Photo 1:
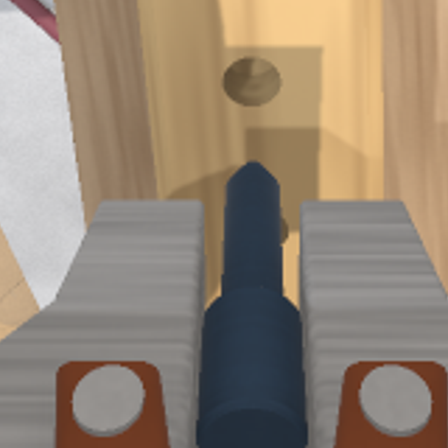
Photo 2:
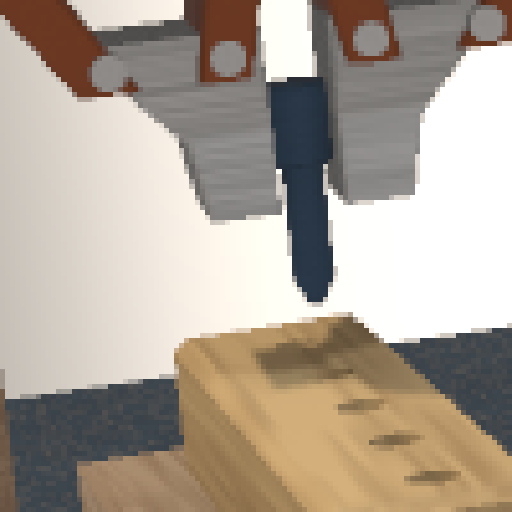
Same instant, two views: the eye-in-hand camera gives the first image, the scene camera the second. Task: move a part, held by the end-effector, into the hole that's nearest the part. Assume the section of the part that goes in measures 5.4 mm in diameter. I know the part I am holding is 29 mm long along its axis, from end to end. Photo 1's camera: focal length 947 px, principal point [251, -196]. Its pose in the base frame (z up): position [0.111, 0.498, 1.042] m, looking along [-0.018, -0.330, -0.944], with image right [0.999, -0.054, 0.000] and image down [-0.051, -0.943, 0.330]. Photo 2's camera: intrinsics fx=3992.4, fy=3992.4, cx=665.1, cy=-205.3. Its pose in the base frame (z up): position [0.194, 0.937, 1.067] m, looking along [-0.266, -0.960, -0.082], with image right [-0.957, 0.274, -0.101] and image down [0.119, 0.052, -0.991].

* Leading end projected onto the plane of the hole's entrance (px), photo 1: [252, 113]
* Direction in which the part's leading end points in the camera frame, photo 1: [0.00, -0.33, 0.94]
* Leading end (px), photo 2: [316, 302]
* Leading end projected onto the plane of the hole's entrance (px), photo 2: [323, 367]
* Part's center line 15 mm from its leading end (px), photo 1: [252, 287]
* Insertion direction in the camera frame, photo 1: [0.00, -0.33, 0.94]
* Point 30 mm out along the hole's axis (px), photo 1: [251, 312]

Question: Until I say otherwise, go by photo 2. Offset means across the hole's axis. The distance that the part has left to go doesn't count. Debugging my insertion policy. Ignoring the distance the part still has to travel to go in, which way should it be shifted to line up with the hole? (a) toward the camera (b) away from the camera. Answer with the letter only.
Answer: a
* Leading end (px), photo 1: [252, 167]
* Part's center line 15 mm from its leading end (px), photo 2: [304, 189]
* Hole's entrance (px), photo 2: [329, 374]
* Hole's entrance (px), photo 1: [251, 82]
